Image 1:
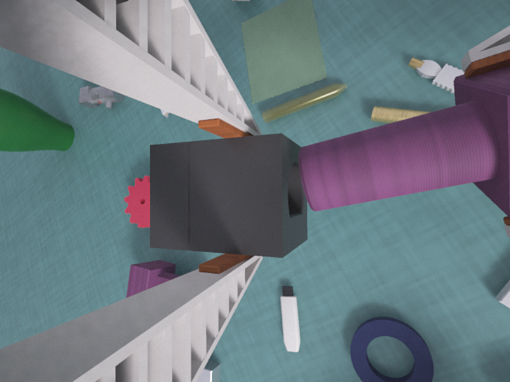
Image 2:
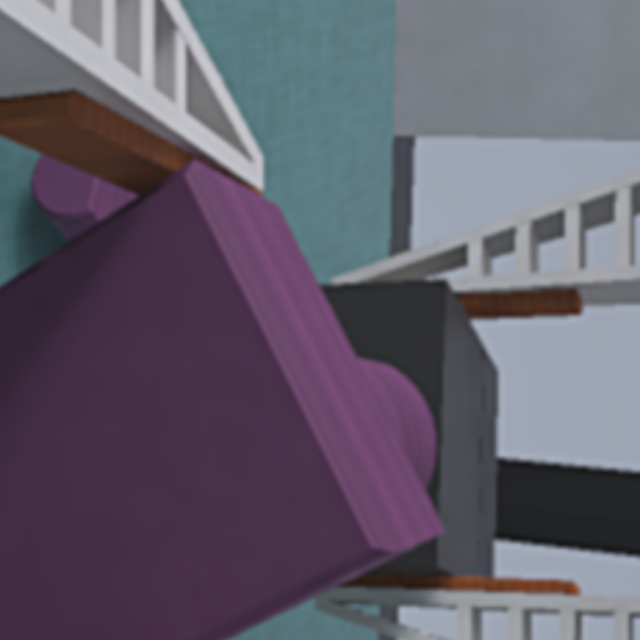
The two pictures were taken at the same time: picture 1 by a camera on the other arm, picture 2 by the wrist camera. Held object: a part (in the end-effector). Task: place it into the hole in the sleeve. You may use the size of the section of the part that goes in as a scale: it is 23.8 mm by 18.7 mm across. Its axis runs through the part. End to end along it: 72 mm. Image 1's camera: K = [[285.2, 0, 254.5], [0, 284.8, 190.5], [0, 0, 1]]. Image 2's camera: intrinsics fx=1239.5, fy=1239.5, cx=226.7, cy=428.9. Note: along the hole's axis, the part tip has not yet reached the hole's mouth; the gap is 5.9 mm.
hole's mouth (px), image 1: (296, 195)
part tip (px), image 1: (307, 181)
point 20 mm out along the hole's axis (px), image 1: (352, 194)
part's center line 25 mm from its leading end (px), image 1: (386, 163)
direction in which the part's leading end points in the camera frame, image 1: [-0.91, 0.21, 0.35]
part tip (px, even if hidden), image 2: (348, 445)
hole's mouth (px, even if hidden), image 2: (301, 420)
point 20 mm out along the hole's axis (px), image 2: (255, 386)
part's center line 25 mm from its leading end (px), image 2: (290, 447)
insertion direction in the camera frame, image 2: [0.34, 0.20, 0.92]
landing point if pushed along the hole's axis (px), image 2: (359, 454)
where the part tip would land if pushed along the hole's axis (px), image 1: (291, 181)
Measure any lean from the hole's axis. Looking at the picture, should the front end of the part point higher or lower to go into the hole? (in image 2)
lower
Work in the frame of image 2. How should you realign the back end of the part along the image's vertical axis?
Tilt it up
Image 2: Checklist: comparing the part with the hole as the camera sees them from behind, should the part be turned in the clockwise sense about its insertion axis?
Yes
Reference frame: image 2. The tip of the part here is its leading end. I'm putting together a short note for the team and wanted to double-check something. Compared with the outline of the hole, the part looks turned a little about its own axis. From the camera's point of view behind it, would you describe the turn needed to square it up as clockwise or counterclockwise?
Clockwise
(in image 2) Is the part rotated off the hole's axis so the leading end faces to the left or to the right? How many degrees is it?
right, 1°
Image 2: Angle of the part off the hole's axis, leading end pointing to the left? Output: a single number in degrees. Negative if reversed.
-1
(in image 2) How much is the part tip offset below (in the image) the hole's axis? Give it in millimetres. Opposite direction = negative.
5
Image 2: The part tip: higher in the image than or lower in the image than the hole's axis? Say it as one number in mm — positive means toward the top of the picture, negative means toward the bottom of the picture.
-5
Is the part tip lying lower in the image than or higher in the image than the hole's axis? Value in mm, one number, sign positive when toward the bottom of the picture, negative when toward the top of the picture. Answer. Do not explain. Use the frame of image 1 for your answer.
-5
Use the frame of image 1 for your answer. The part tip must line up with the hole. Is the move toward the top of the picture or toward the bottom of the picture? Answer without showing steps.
down
